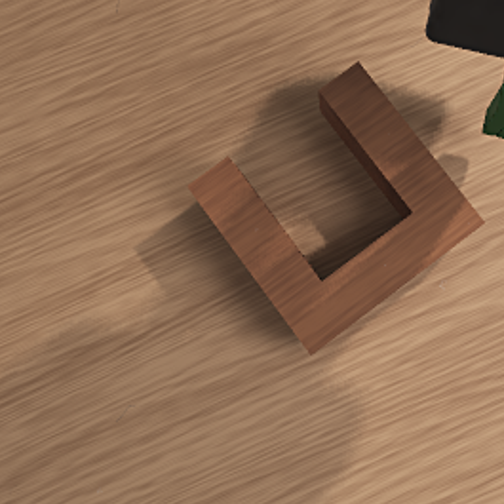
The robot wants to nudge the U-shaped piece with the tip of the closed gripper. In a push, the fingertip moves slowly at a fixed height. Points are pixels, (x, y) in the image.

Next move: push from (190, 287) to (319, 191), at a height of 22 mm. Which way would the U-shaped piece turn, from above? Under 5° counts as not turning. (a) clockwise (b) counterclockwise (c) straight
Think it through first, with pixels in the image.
In the image, it goes mostly right.
The center of mass is at (344, 221).
The push's line passes above the center of mass.
Pushing right, above the center of mass, turns it clockwise.
Answer: a
